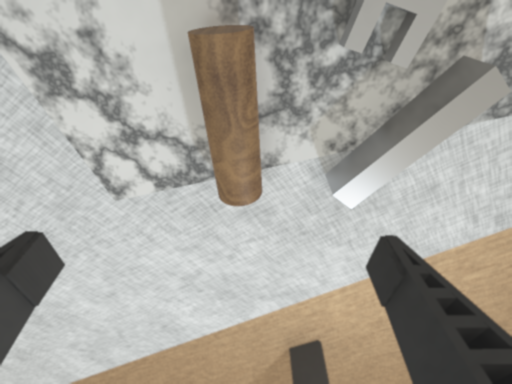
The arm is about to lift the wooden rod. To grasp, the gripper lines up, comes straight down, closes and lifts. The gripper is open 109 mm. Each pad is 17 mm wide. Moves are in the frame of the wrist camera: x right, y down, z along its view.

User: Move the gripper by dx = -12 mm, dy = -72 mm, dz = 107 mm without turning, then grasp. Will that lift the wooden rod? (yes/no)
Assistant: yes
